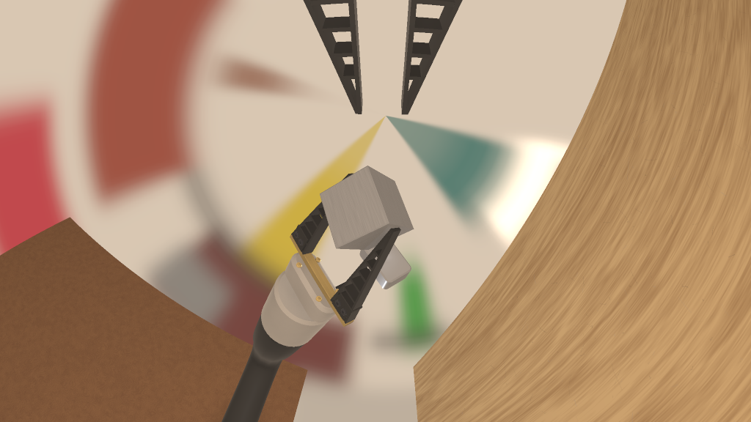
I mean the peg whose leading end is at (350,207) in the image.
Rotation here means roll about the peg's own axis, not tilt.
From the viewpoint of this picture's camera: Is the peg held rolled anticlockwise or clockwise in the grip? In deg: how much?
17° clockwise
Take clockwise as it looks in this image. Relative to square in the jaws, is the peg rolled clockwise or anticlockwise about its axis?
clockwise
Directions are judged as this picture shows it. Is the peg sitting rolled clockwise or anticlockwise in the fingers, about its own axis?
clockwise
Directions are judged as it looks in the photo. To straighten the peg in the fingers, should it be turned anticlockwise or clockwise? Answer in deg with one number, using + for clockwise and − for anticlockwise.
-17
